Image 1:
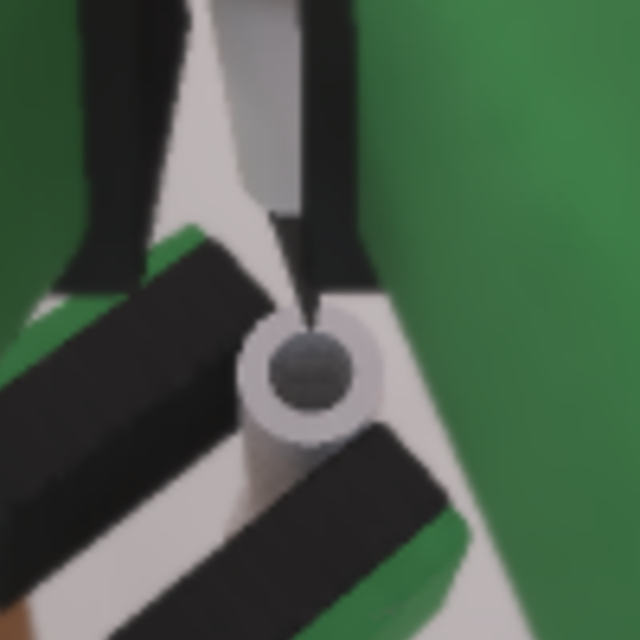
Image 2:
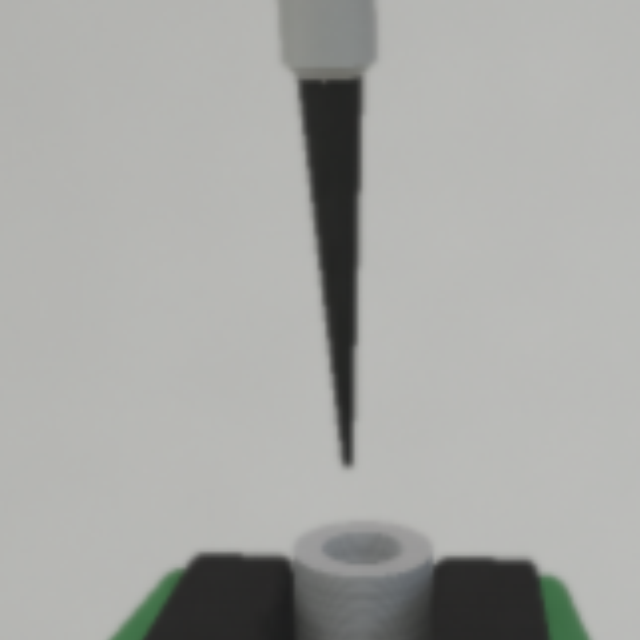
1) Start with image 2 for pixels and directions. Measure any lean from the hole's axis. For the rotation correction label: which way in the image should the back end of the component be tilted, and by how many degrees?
Right, 1.9°

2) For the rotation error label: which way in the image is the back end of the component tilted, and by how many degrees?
Left, 1.9°

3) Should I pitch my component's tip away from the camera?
No.

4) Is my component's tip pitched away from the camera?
Yes.

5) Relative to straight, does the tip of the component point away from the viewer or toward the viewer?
away

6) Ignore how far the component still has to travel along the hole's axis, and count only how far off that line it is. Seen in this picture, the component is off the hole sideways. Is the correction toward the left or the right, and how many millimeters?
Toward the right, 1.3 mm

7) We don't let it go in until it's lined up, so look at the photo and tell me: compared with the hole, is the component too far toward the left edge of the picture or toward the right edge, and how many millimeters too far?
Toward the left edge, 1.3 mm

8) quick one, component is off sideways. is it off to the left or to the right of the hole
to the left

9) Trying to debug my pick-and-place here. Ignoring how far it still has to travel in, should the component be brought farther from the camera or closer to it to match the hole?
Closer

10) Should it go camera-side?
Yes.

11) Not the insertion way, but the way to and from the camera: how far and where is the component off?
1.2 mm too far from the camera
